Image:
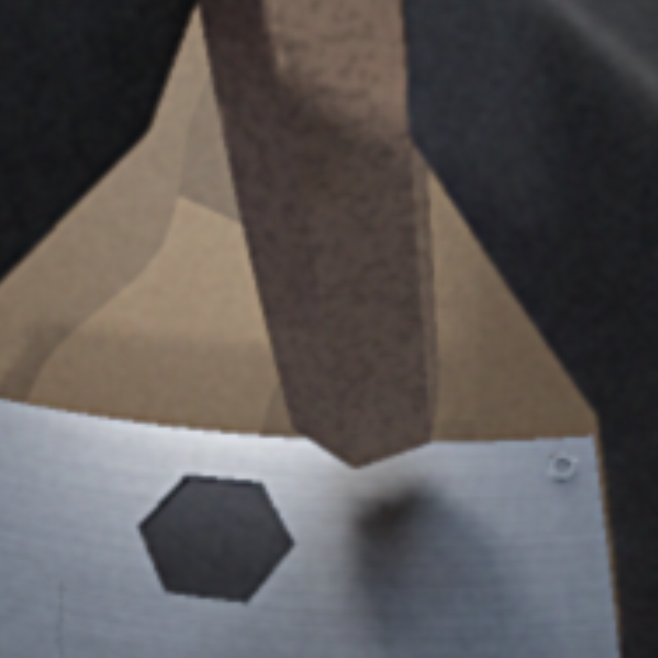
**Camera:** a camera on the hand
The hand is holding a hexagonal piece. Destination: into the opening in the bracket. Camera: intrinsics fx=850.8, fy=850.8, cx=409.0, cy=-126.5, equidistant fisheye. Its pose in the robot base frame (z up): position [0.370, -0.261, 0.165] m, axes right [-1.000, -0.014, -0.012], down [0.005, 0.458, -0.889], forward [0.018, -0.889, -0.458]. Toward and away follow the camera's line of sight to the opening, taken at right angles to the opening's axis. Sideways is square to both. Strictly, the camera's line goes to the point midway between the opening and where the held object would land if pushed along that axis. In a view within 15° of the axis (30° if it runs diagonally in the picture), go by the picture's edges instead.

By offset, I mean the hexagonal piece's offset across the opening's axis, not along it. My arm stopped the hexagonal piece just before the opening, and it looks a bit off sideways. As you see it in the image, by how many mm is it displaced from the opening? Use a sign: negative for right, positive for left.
-26.9 mm

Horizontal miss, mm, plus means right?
26.9 mm

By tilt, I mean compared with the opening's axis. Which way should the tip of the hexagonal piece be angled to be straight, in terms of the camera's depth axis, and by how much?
Away from the camera, 8°

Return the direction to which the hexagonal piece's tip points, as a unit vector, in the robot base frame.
[-0.04, 0.14, -0.99]

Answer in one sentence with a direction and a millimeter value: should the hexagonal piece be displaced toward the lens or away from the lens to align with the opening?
It should be displaced 6.4 mm toward the lens.

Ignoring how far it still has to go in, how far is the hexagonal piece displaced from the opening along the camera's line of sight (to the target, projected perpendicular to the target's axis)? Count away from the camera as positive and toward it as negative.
+6.4 mm

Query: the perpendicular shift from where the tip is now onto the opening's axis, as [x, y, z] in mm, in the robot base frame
[22.7, 15.9, 0.0]

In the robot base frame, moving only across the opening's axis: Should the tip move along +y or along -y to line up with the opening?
+y

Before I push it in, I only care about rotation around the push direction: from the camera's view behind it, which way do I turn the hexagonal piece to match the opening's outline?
Clockwise

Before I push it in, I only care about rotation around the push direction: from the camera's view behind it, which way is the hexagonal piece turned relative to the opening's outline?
Counterclockwise

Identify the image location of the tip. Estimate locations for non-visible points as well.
(368,411)

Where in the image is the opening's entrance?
(214,536)

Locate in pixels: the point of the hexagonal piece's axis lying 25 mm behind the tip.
(350,297)

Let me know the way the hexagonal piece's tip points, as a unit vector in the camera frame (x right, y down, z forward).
[0.05, 0.94, 0.33]

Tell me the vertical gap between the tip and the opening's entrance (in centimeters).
1.66

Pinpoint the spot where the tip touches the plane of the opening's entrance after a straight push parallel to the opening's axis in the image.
(373,456)

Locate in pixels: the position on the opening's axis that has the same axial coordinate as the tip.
(190,499)
